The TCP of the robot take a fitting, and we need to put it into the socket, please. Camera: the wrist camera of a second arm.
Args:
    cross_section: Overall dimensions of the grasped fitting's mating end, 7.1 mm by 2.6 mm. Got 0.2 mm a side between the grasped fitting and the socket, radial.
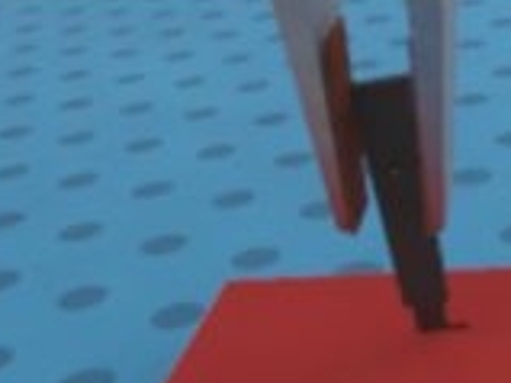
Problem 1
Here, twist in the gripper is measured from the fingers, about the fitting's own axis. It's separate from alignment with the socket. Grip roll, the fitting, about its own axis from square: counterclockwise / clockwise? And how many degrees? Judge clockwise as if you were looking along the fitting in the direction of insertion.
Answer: Hard to tell from this view: probably between 34 deg clockwise and 13 deg counterclockwise. I'd look again from closer, or from another side.
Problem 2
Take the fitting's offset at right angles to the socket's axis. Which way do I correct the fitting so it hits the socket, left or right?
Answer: right
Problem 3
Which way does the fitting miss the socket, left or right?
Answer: left
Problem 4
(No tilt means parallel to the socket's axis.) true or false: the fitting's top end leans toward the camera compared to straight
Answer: false
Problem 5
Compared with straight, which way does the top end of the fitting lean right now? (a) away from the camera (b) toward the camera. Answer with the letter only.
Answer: a
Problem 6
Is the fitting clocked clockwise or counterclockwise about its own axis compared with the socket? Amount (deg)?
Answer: Can't tell exactly from this view: probably between 32 deg clockwise and 14 deg counterclockwise. I'd look again from closer, or from another side.
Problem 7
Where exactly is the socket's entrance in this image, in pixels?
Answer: (452, 326)
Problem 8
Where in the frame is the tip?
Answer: (432, 329)
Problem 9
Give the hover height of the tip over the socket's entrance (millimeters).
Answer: 0.5 mm
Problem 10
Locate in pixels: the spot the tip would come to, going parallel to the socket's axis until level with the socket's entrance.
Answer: (433, 331)
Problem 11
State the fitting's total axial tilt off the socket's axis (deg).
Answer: 6 deg
